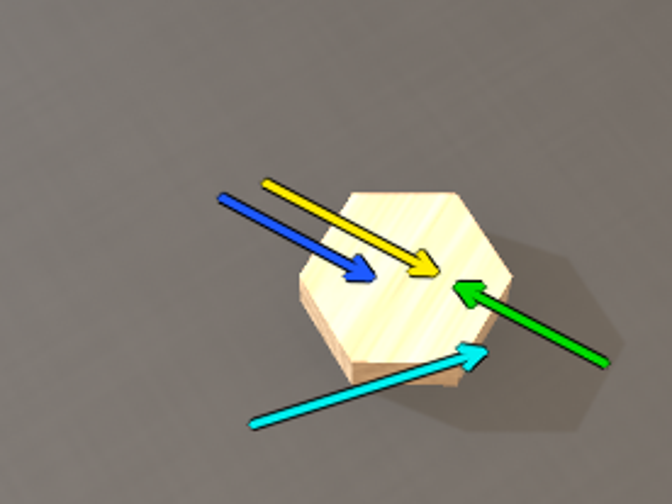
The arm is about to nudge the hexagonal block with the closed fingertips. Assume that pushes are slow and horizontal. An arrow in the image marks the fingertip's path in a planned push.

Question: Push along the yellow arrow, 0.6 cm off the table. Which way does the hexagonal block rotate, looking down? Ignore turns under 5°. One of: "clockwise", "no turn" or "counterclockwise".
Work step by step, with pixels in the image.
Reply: The push goes from [266, 183] to [433, 271].
In the image, it goes mostly right.
The center of mass is at [404, 288].
The push's line passes above the center of mass.
Pushing right, above the center of mass, turns it clockwise.
Answer: clockwise
